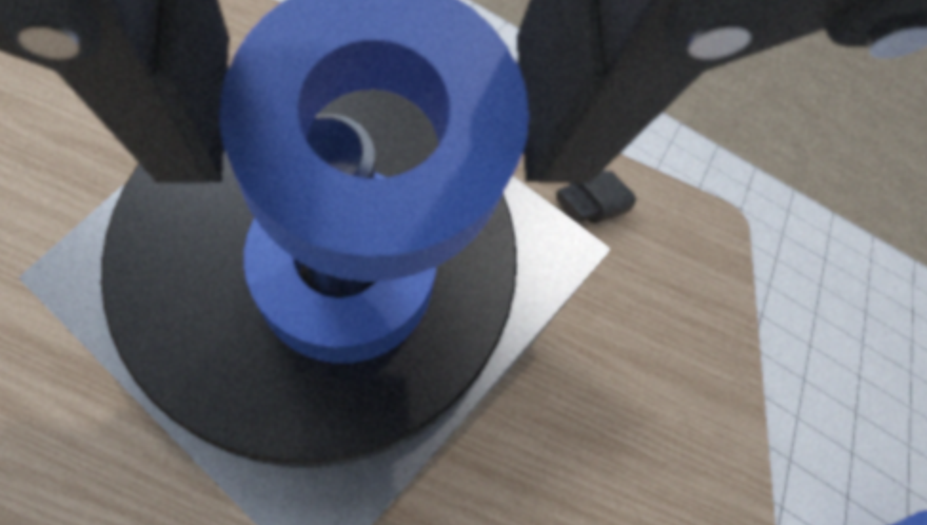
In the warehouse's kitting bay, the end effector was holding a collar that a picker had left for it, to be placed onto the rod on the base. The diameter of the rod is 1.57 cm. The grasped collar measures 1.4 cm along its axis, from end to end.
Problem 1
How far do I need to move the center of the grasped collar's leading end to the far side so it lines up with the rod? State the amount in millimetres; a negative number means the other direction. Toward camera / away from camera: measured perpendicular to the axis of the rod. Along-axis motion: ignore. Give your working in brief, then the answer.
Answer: Leading end at x=371, y=150, rod at x=324, y=150
Gap along the axis ≈ 3.6 mm
Pushed straight on, it lands at x=372, y=161
Its miss has a component of 15.8 px to the near side
Scale that way ≈ 5.56 px/mm
Offset = 15.8 / 5.56 = 2.8 mm
Answer: 2.8

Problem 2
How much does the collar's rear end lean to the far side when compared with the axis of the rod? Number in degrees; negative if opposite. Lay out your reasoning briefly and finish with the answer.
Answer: Leading end at x=371, y=150
10 mm back along its center line: x=373, y=121
If it were straight, that would be at x=370, y=114
The difference has a component of 6.8 px to the near side
At about 6.16 px/mm, that's 6.8 / 6.16 = 1.1 mm
Its rear end leans asin(1.1 / 10) = 6° that way, so its leading end points to the far side
Answer: -6

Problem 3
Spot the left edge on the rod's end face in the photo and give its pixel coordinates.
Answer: x=285, y=154

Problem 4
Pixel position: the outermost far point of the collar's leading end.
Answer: x=360, y=31

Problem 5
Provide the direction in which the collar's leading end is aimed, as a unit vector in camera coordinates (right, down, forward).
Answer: [0.00, 0.26, 0.96]

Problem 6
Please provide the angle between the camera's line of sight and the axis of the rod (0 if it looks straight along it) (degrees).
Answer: 30 degrees

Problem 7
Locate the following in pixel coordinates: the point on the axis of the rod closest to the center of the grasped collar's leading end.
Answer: x=322, y=138

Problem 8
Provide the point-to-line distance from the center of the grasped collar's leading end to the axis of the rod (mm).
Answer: 7.9 mm
